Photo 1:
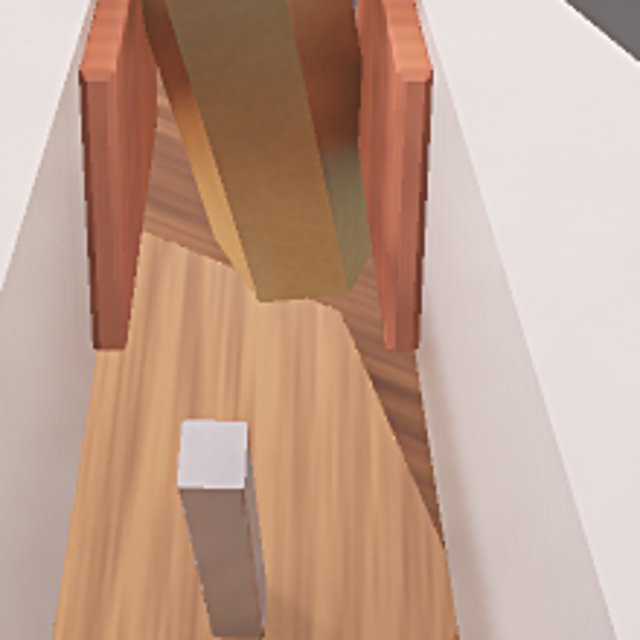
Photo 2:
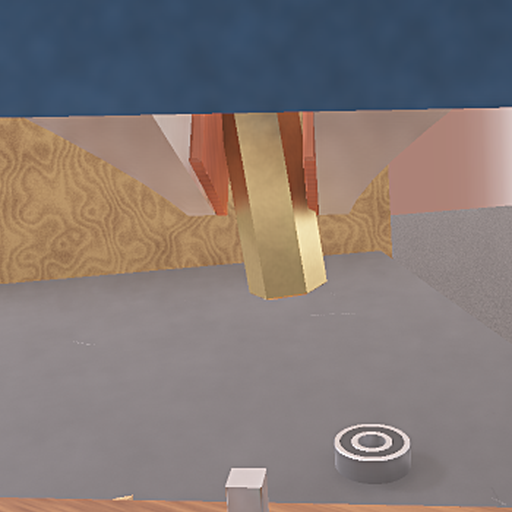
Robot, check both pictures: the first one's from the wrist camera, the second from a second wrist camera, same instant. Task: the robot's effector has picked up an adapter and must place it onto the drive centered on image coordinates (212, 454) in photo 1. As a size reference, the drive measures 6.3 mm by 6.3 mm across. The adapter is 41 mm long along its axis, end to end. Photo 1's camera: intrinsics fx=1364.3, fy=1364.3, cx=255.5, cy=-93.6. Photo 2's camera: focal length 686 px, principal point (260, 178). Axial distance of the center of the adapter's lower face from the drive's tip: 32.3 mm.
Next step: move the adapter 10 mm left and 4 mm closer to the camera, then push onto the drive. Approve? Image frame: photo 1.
No. Swing the adapter's rear end 6.0 degrees right, pivoting on its leading end. Twist it 26.1 degrees counterclockwise, as seen from its rear end. Then make that move, and push it straight on.
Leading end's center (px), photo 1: (301, 231)
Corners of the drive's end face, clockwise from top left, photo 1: (182, 420), (247, 422), (244, 489), (176, 487)
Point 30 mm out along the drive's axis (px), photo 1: (187, 304)
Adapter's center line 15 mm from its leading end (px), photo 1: (274, 125)
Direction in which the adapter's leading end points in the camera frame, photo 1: [0.15, 0.68, 0.72]
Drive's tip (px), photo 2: (246, 477)
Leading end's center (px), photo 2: (288, 288)
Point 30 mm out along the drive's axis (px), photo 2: (234, 311)
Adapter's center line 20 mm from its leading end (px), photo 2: (269, 177)
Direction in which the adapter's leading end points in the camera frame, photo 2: [0.17, 0.98, 0.08]
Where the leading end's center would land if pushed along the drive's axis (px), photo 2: (299, 462)
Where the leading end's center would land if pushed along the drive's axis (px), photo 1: (307, 401)

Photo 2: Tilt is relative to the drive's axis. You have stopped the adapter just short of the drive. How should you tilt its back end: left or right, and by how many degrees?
Right, 6.0°
